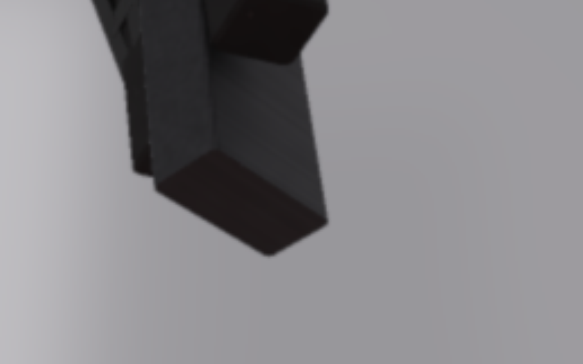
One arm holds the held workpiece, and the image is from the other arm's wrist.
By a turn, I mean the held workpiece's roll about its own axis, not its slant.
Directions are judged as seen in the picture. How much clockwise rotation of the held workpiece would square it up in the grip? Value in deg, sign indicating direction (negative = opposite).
-24.3
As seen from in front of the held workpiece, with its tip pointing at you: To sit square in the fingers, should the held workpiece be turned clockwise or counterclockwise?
Counterclockwise
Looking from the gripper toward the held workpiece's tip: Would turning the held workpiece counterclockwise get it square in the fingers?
No
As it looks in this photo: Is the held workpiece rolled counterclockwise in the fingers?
No
